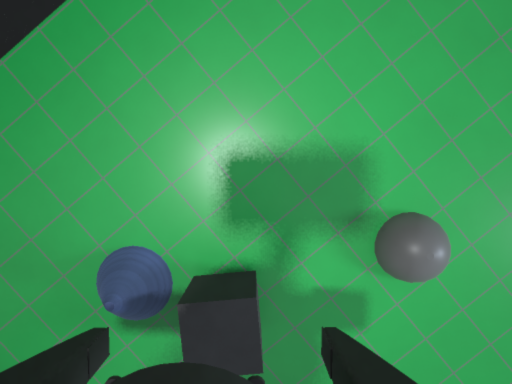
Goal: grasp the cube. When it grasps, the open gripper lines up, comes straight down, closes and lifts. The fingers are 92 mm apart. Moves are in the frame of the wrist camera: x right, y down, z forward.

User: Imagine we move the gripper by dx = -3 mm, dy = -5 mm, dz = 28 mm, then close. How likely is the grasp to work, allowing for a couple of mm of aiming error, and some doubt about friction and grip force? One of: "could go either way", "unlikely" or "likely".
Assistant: could go either way
